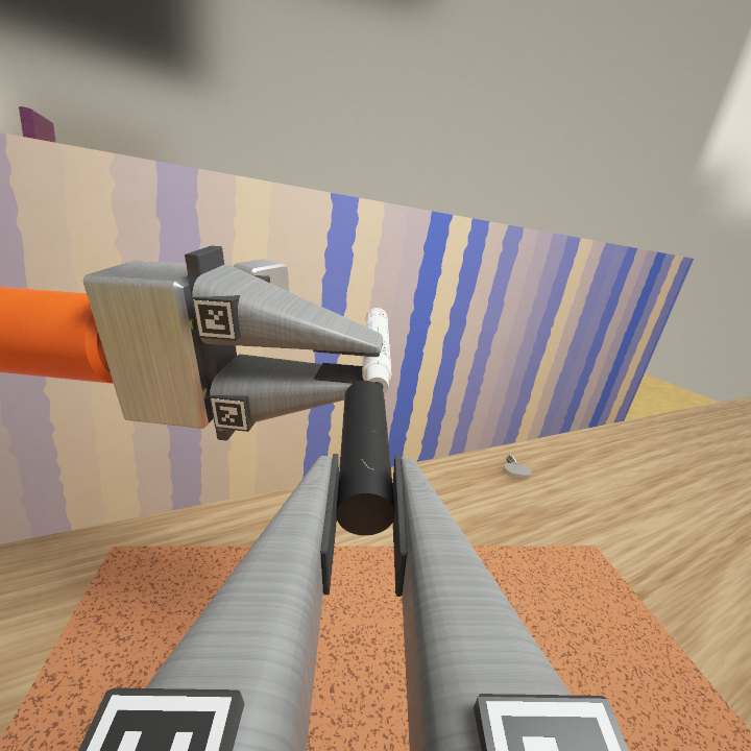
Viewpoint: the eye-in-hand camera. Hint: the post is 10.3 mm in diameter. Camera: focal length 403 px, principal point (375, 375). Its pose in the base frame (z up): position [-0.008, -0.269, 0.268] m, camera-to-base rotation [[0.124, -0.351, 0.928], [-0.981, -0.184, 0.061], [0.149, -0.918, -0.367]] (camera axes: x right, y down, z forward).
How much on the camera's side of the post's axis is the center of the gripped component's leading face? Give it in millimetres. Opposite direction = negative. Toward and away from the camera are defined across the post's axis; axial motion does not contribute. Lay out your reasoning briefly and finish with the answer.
Leading end at (364, 397), post at (376, 396)
Gap along the axis ≈ 3.7 mm
Pushed straight on, it lands at (364, 392)
Its miss has a component of 3.5 px toward the camera
Scale that way ≈ 2.25 px/mm
Offset = 3.5 / 2.25 = 1.6 mm
=> 1.6
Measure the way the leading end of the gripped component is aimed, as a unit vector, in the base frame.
[0.98, 0.17, 0.11]
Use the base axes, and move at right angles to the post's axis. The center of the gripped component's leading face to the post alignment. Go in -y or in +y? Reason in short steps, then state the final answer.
Move right ≈ 4.7 mm, along [0.13, -0.98, 0.12]
Move away from the camera ≈ 1.6 mm, along [0.11, -0.11, -0.99]
y: 4.7 × -0.98 + 1.6 × -0.11 = -4.8 mm
=> -y
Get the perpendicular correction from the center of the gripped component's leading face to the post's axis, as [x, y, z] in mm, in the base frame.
[0.8, -4.8, -1.0]
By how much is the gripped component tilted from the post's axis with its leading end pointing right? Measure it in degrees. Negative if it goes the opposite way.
-2
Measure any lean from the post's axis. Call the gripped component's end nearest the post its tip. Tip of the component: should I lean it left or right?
Right.
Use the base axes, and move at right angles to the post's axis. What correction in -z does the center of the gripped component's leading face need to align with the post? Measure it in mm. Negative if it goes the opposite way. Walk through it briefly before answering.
Move right ≈ 4.7 mm, along [0.13, -0.98, 0.12]
Move away from the camera ≈ 1.6 mm, along [0.11, -0.11, -0.99]
z: 4.7 × 0.12 + 1.6 × -0.99 = -1.0 mm
=> 1.0
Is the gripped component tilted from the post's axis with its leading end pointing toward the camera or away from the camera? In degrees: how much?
Toward, 1 deg
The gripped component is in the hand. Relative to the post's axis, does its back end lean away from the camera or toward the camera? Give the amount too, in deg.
Away, 1 deg
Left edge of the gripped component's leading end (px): (344, 397)
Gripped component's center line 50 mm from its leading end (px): (365, 494)
